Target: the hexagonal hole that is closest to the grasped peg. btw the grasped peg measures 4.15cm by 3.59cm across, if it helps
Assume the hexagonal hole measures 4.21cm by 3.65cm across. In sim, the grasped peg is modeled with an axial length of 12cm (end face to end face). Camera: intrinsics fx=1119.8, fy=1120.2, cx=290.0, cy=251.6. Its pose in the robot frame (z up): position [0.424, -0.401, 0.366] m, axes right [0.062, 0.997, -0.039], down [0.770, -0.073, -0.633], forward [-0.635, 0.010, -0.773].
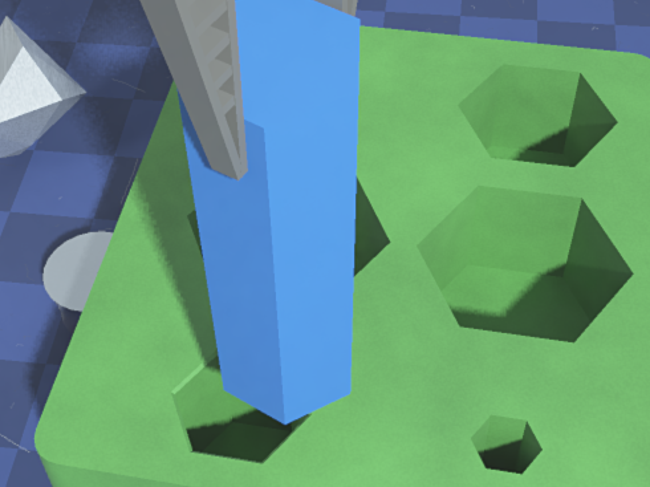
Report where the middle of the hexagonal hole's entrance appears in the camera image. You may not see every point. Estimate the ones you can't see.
x=240, y=402

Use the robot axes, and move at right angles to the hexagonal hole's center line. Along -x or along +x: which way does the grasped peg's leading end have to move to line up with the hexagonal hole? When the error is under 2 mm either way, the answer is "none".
none

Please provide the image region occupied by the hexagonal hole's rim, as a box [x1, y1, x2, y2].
[176, 350, 305, 459]

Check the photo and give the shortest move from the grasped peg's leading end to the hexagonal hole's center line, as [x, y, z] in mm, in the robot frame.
[-1.4, -15.5, 0.0]

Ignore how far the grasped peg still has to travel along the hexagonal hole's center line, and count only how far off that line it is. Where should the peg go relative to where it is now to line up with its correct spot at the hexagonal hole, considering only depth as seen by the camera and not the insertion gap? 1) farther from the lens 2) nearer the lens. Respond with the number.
1

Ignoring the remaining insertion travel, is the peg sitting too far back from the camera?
No.

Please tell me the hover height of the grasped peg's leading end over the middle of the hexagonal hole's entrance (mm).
23.2 mm

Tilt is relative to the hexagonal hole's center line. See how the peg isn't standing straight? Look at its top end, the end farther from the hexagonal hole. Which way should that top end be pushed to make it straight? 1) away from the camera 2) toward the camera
1

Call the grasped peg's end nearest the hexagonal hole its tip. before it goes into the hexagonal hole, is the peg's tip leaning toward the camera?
no

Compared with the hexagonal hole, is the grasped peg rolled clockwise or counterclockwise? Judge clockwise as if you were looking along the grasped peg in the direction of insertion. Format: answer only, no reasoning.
Clockwise

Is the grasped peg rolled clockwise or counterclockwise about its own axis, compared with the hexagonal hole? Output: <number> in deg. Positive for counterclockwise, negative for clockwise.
-21

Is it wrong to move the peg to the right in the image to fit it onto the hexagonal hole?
Yes

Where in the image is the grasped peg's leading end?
x=288, y=360

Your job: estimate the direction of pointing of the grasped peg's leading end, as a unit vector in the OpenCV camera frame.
[0.03, 0.60, 0.80]

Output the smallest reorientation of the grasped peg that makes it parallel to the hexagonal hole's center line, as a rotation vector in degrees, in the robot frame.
[0, -3, 0]
